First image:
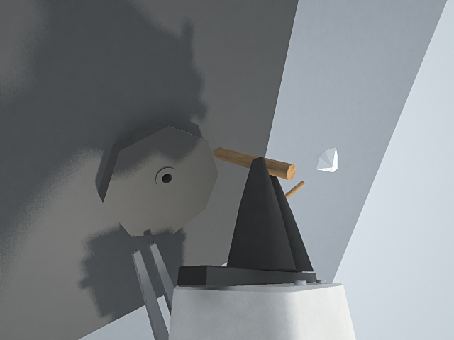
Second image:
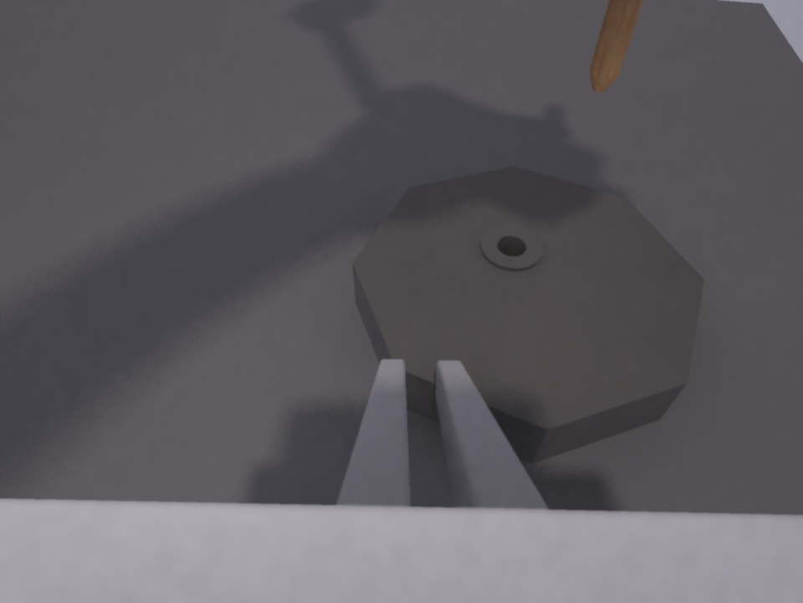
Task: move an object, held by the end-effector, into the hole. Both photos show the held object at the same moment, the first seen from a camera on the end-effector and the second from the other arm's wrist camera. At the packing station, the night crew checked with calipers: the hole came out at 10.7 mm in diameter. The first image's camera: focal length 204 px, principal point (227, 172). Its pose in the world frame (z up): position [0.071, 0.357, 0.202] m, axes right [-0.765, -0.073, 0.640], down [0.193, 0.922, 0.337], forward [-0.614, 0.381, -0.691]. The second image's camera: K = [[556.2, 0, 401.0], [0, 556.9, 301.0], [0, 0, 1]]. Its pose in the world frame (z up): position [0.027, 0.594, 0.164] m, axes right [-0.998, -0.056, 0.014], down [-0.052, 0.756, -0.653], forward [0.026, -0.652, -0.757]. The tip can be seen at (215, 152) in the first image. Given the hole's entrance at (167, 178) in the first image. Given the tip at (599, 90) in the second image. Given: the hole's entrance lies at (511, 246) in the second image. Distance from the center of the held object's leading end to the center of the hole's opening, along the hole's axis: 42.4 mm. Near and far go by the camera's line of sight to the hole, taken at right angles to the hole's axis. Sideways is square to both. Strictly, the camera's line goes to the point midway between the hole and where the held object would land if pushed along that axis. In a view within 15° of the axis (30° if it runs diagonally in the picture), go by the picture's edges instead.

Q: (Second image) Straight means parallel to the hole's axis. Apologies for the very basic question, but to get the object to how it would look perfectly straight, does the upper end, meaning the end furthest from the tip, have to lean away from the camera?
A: No

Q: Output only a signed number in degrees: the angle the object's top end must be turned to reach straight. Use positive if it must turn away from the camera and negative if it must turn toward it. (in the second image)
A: -6.0

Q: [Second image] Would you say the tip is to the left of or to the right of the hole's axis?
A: Right

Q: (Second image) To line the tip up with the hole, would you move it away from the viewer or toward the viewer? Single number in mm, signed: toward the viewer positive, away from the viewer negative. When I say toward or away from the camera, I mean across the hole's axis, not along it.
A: 41

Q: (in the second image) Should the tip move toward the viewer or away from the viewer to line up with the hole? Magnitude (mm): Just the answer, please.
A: 41 mm toward
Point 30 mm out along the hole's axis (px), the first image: (181, 190)
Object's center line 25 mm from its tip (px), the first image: (235, 157)
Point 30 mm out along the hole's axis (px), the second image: (526, 178)
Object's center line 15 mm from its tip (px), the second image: (612, 45)
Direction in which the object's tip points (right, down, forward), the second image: [-0.05, 0.72, 0.69]
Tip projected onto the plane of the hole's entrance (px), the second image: (569, 188)
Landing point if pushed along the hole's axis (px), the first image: (189, 140)

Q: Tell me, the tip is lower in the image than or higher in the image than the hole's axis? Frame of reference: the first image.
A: Higher

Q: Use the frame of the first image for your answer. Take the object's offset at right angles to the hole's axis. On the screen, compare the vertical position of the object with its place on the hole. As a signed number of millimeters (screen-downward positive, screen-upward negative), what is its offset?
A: -44 mm
